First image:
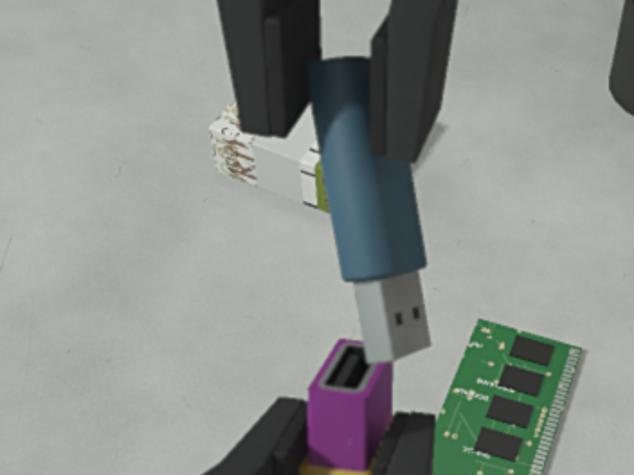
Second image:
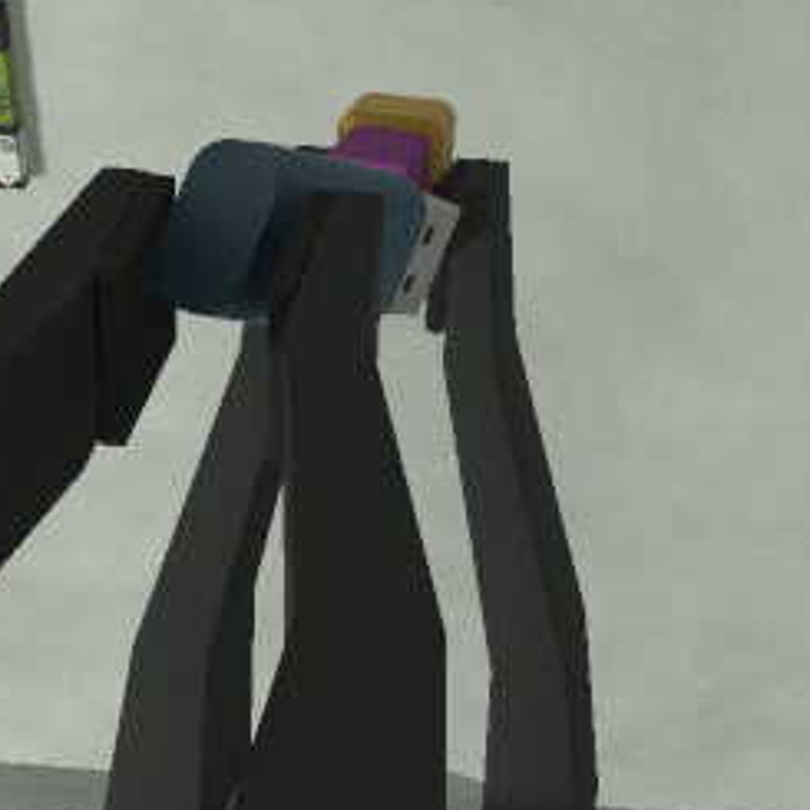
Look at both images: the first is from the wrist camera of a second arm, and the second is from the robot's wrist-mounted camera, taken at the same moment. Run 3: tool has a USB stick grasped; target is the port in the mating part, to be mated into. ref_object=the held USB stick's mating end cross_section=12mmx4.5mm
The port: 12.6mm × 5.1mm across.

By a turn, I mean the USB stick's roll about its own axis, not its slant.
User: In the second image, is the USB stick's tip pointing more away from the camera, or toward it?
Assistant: away
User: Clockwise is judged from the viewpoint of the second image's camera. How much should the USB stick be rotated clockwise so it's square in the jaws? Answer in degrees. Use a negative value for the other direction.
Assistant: -17
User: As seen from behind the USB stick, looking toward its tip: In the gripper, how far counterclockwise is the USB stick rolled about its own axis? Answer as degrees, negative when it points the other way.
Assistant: -17
